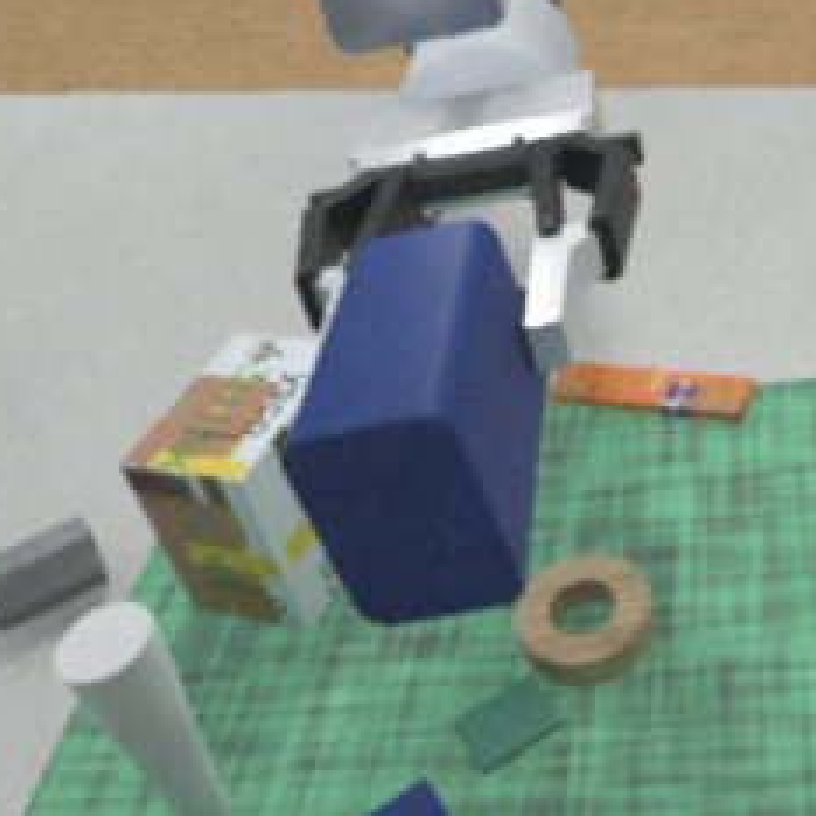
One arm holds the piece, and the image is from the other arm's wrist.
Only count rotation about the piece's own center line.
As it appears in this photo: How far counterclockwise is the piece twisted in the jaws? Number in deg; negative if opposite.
4.7
